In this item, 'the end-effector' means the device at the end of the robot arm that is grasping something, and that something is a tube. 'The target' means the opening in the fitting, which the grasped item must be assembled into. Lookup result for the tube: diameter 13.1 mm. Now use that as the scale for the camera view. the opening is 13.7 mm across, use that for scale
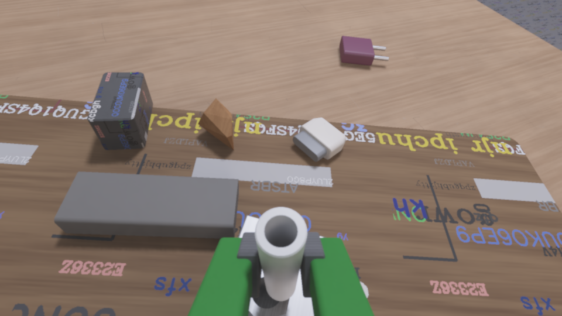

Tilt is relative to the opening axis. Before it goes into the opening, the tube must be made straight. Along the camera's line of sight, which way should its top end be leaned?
Away from the camera

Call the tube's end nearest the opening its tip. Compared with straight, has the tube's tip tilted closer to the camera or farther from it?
Farther from the camera.

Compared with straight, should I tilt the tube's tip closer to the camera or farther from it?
Closer to the camera.

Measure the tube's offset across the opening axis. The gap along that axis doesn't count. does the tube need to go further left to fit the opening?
yes

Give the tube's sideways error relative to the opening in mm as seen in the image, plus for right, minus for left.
+5.3 mm

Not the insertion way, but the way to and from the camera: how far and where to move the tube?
2.7 mm closer to the camera

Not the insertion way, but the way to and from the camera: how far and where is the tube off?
2.7 mm too far from the camera

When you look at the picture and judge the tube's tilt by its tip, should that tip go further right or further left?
The tip should go further left.

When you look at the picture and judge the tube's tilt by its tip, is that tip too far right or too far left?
The tip is too far right.
